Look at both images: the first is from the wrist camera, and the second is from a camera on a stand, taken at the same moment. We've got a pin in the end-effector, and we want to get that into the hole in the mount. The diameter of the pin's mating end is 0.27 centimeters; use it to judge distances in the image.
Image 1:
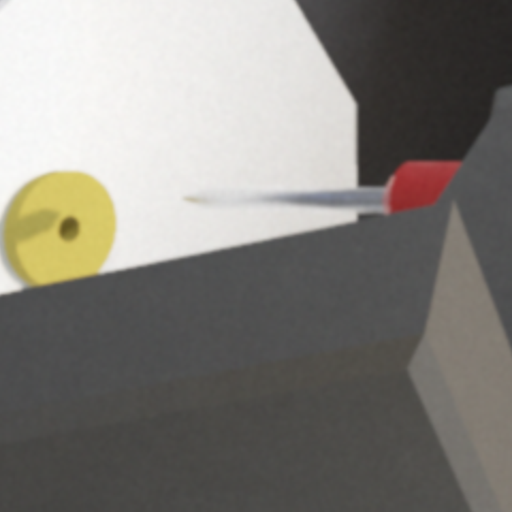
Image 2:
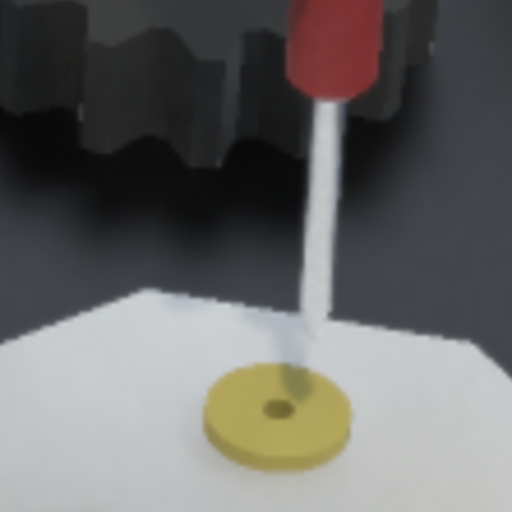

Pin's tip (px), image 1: (182, 198)
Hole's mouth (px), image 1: (69, 229)
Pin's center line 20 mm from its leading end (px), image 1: (324, 199)
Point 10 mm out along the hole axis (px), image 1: (133, 228)
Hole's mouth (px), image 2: (278, 409)
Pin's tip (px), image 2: (313, 341)
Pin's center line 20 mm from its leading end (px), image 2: (324, 168)
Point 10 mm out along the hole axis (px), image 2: (286, 325)
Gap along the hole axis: 12.5 mm
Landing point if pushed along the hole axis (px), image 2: (302, 446)
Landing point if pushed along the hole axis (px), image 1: (103, 199)
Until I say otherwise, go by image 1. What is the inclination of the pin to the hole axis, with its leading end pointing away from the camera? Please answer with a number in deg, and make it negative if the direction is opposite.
-1
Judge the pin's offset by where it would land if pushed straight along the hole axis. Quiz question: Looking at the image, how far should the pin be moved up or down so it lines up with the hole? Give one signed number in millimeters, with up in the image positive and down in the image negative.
-3.5 mm
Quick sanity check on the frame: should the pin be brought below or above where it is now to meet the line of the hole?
Below
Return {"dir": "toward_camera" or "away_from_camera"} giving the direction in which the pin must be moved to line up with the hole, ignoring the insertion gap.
{"dir": "toward_camera"}
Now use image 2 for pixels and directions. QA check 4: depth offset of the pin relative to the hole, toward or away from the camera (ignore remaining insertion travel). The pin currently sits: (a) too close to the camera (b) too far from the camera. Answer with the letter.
a
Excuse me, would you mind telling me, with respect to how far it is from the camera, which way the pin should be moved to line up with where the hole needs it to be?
Farther from the camera
